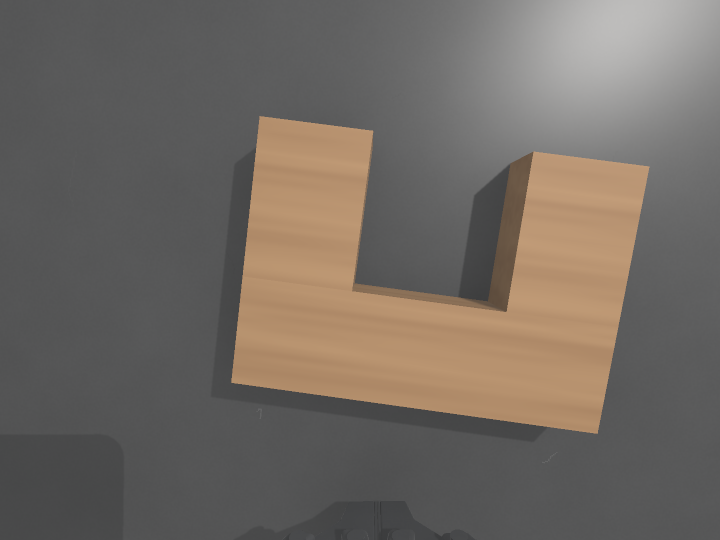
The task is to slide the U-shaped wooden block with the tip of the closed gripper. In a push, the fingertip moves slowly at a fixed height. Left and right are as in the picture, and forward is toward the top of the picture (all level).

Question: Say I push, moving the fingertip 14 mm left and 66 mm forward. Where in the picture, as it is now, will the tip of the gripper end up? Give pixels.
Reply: (332, 300)

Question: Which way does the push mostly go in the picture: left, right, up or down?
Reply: up

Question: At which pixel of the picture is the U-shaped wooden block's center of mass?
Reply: (425, 291)

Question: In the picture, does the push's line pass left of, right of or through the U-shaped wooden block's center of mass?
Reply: Left of it

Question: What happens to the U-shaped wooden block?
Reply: It slides, and turns clockwise by about 20° (seen from above).

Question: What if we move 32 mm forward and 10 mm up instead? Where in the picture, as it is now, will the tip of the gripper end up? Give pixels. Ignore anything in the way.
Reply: (378, 431)
